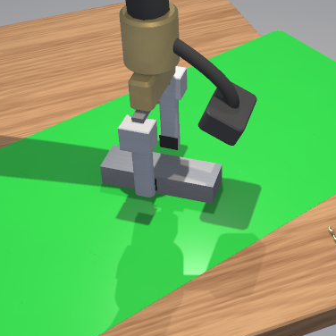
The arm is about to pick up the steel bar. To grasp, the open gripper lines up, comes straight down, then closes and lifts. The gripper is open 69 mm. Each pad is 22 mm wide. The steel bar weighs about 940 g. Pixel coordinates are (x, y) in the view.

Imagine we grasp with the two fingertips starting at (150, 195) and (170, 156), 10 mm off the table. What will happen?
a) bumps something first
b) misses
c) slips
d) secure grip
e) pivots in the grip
d
